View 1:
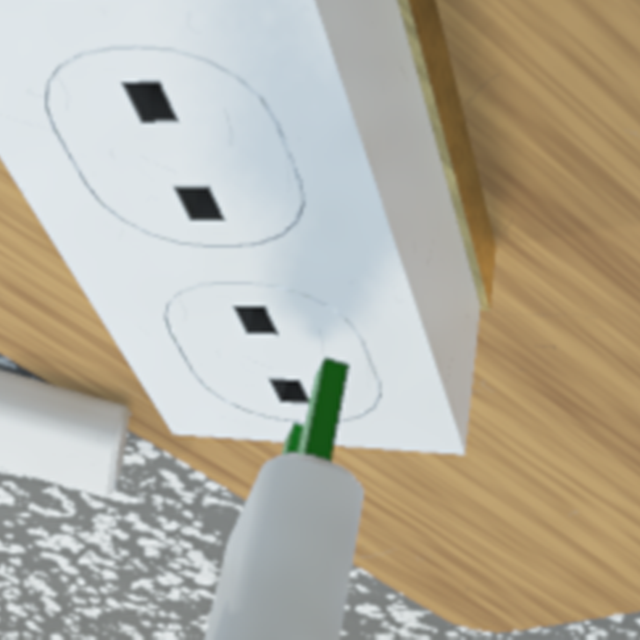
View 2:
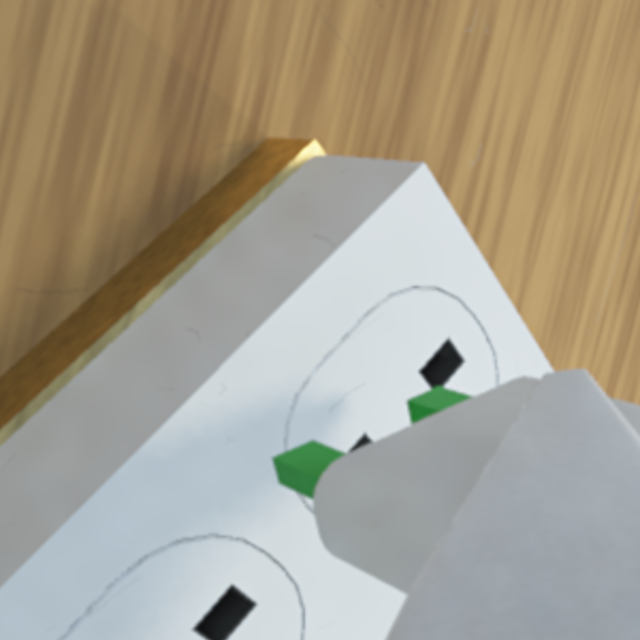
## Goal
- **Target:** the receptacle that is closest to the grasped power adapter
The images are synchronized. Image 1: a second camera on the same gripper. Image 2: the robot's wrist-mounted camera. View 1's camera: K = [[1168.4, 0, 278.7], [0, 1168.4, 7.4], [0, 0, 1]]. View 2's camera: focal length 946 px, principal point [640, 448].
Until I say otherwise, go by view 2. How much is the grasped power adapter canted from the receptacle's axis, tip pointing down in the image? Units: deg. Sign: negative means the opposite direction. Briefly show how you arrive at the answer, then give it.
Tip at [362, 431]
20 mm back along its center line: [452, 464]
If it were straight, that would be at [452, 464]
The difference has a component of 0.0 px down in the image
At about 7.69 px/mm, that's 0.0 / 7.69 = 0.0 mm
Its back end leans asin(0.0 / 20) = 0° that way
Answer: 0
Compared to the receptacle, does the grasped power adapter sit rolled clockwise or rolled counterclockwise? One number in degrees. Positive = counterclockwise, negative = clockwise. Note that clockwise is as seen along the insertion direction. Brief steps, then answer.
Across its tip, its midline runs from [359, 418] to [364, 443]
Matched to the receptacle, that would run from [354, 422] to [369, 439]
So it's rolled about 27° clockwise
Answer: -27
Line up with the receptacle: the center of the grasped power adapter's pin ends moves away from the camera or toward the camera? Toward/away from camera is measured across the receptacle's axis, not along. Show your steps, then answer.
View 2: tip at [362, 431], receptacle at [401, 413]
View 1: tip at [316, 401], receptacle at [273, 357]
Let g be the gap along the axis, d the offset away from view 2's camera, and s the offset downward in view 2
s ≈ 4.6 mm
In view 2 it looks -4.4 mm out along the axis: 0.63 g + 0.78 d - 0.02 s = -4.4
In view 1 it looks 4.7 mm out along the axis: 0.87 g + 0.36 d - 0.33 s = 4.7
Solving: g = 14.2 mm, d = -17.0 mm
Answer: away
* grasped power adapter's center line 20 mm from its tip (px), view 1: [289, 530]
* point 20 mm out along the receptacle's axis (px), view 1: [246, 467]
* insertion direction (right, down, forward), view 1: [0.21, -0.67, 0.71]
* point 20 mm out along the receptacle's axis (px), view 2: [481, 440]
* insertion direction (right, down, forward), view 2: [-0.77, -0.23, 0.60]
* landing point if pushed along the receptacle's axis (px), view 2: [307, 410]
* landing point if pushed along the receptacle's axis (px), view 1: [332, 321]
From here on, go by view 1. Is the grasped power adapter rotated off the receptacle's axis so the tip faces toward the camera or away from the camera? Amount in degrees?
0 degrees
